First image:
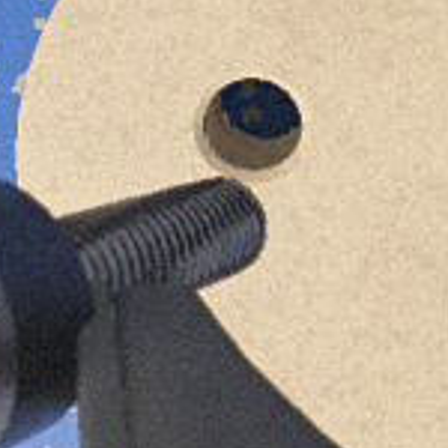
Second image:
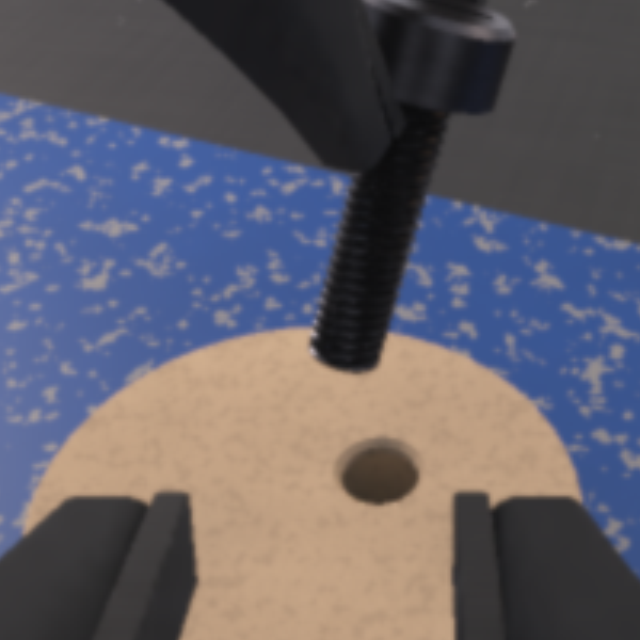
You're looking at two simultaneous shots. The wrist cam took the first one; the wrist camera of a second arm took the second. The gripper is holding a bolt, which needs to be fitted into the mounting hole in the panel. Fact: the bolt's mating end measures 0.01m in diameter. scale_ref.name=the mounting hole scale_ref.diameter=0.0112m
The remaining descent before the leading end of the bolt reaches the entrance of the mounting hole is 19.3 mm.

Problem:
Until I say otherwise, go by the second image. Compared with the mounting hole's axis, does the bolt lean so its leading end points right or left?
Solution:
left
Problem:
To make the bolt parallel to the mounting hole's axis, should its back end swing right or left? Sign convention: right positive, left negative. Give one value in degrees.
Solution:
-17
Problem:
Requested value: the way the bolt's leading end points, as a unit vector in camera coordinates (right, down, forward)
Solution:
[-0.26, 0.85, 0.46]
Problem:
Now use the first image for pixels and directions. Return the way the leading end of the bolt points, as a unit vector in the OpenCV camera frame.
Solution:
[0.60, -0.12, 0.79]
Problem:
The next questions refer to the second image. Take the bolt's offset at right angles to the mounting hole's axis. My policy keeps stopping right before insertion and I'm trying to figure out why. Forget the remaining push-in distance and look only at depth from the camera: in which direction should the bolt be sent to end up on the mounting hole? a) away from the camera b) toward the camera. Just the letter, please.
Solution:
b
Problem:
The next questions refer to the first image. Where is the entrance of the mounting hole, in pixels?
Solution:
(251, 128)
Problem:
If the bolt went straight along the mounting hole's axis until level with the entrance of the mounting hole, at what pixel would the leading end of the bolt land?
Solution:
(246, 168)
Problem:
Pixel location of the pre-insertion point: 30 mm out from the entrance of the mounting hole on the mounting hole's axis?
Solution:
(213, 213)
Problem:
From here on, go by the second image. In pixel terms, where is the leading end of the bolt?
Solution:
(343, 355)
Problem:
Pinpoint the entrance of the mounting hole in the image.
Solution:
(379, 470)
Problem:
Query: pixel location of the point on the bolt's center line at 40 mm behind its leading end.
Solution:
(423, 56)
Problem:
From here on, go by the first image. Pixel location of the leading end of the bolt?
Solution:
(223, 225)
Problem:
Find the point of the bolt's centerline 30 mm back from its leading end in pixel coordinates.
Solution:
(40, 287)
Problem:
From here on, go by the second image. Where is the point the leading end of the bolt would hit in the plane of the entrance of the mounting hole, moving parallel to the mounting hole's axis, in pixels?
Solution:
(351, 457)
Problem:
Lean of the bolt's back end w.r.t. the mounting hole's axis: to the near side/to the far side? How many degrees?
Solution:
far side, 13°
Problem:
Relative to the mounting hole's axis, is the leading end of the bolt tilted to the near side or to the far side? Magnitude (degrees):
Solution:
near side, 13°
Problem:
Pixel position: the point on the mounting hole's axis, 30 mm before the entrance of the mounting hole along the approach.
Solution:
(370, 304)
